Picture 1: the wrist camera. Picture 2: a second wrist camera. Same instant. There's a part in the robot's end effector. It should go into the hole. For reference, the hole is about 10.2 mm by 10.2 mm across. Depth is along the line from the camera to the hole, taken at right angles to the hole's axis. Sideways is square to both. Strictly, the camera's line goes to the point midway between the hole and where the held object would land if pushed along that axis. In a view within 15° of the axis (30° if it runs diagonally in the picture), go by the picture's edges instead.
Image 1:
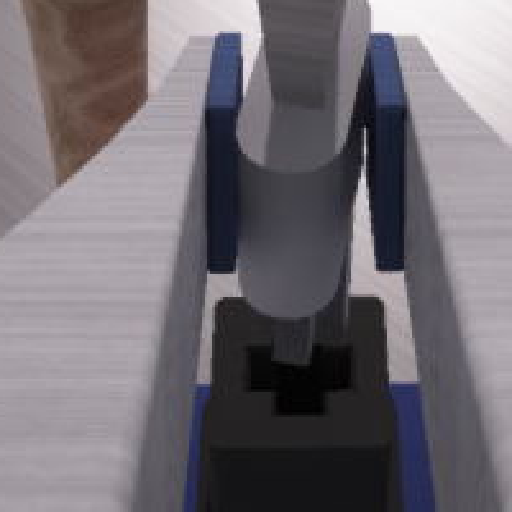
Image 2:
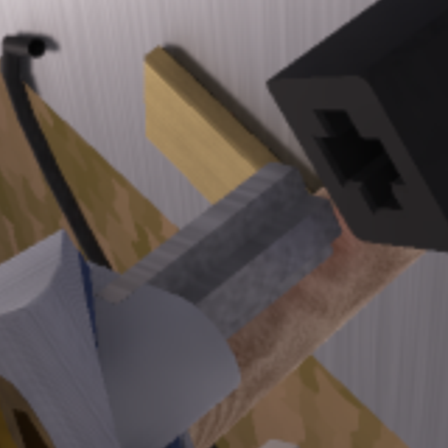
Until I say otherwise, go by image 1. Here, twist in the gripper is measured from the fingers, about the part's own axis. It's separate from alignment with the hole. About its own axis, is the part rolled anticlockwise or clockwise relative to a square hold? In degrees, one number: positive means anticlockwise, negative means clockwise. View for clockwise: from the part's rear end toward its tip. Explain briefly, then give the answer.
Across its tip, its midline runs from (257, 317) to (342, 332)
Square in the fingers, that would run from (256, 325) to (343, 325)
So it's rolled about 11° clockwise
So: -11
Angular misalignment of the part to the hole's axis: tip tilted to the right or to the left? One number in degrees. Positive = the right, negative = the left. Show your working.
Tip at (299, 325)
30 mm back along its center line: (305, 121)
If it were straight, that would be at (300, 101)
The difference has a component of 5.5 px to the right
At about 11.68 px/mm, that's 5.5 / 11.68 = 0.5 mm
Its rear end leans asin(0.5 / 30) = 1° that way, so its tip points to the left
So: -1
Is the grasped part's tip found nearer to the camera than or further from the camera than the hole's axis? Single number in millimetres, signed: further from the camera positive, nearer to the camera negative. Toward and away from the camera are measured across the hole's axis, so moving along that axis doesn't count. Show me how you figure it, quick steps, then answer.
Image 1: tip at (299, 325), hole at (299, 368)
Image 2: tip at (303, 206), hole at (359, 163)
Let g be the gap along the axis, d the offset away from image 1's camera, and s the offset to the right in image 1
s ≈ 0.0 mm
In image 1 it looks 3.9 mm out along the axis: 0.59 g + 0.81 d = 3.9
In image 2 it looks 6.0 mm out along the axis: 0.91 g + 0.39 d - 0.14 s = 6.0
Solving: g = 6.6 mm, d = 0.0 mm
So: 0.0
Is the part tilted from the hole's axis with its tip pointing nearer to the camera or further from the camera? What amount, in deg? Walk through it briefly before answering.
If it were straight, the part would be seen about 38° from end-on
It's seen about 33° from end-on
Its rear end leans 38 - 33 = 5° nearer to the camera, so its tip points further from the camera
So: Further, 5°
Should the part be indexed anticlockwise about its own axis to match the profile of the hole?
Yes
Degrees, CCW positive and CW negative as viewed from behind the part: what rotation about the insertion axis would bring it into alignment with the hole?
11°
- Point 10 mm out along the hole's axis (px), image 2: (273, 229)
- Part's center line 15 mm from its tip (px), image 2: (174, 307)
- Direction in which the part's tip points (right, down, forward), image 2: [0.76, -0.52, 0.40]
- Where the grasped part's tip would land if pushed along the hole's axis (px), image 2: (359, 163)
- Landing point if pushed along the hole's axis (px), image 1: (299, 367)
